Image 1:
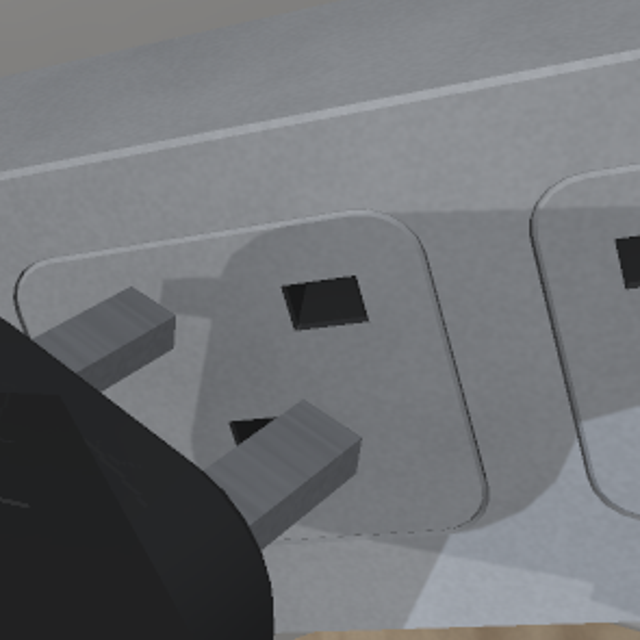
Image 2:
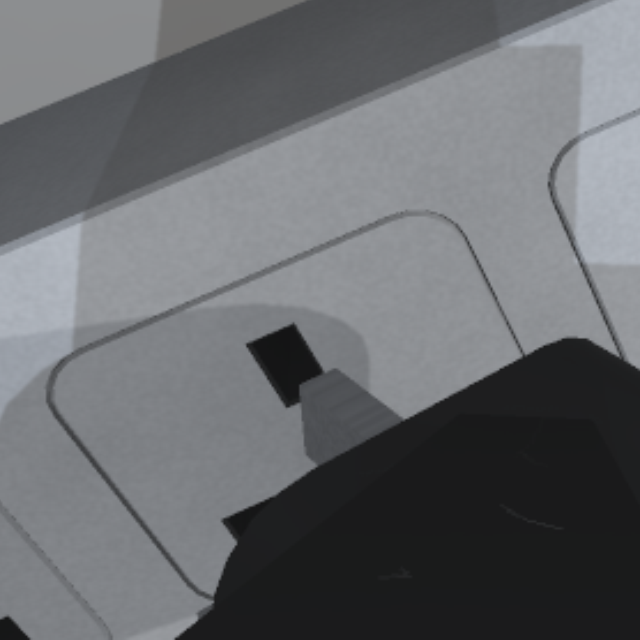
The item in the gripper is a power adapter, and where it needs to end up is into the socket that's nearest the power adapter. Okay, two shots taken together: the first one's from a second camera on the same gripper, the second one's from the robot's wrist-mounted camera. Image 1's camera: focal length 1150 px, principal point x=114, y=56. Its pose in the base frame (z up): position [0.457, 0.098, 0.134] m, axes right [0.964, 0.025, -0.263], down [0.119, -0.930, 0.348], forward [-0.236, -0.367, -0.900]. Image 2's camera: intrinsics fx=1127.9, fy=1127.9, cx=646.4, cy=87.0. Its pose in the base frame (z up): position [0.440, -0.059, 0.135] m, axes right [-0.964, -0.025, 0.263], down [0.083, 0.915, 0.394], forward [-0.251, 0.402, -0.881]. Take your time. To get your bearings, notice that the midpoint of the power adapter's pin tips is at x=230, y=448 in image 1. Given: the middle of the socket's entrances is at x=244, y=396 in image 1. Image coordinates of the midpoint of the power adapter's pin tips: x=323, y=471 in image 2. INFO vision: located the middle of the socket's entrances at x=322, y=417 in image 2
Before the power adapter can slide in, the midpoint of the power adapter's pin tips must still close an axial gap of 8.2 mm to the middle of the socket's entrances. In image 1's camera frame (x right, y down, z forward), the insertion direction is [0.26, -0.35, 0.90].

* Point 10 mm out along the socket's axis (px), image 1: x=227, y=460
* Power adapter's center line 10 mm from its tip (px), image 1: x=158, y=499
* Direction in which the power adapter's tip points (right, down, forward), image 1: [0.73, -0.26, 0.63]
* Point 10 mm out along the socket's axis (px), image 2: x=323, y=484
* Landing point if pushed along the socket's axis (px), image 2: x=322, y=417
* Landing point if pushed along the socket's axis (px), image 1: x=244, y=396
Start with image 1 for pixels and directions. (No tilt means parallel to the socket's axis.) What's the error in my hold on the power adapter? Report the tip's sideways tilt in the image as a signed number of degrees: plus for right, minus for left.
31°
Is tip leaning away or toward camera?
toward
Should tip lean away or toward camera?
away
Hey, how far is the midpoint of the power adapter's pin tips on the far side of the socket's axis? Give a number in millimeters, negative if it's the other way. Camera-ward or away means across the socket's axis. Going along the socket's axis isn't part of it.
0.0
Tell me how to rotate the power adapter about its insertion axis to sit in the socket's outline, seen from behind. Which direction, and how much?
Counterclockwise, 22 degrees
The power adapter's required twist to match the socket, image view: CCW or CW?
CCW
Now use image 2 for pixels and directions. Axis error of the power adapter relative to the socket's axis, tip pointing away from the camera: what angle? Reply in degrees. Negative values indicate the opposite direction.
4
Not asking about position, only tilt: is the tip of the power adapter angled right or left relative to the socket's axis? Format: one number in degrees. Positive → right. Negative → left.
-31
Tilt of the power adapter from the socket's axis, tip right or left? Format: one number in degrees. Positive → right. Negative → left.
-31
